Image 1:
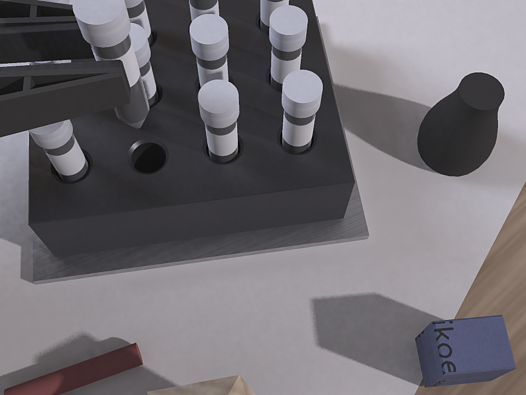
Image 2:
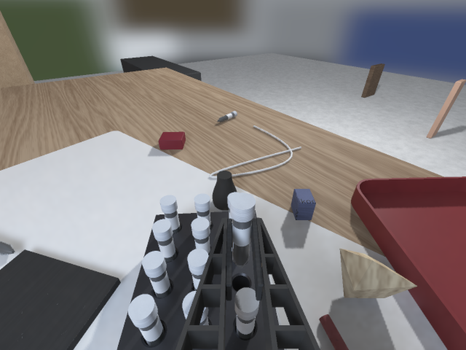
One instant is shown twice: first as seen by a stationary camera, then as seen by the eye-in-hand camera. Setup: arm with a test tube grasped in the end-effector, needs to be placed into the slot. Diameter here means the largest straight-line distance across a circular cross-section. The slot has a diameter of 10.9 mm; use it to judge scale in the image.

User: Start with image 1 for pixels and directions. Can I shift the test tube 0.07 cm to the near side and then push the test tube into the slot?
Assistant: Yes. It's already straight, so go ahead.
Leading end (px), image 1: [137, 125]
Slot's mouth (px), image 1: [148, 156]
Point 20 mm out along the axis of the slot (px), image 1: [137, 122]
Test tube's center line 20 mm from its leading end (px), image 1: [124, 84]
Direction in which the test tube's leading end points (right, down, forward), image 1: [-0.01, 0.42, 0.91]
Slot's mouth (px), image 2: [240, 282]
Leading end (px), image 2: [240, 266]
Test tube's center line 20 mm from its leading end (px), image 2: [241, 244]
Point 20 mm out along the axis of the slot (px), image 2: [241, 263]
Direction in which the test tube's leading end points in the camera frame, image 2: [0.00, 0.81, 0.58]
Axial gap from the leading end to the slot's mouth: 1.73 cm
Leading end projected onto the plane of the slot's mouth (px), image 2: [239, 283]
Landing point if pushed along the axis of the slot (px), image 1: [147, 154]
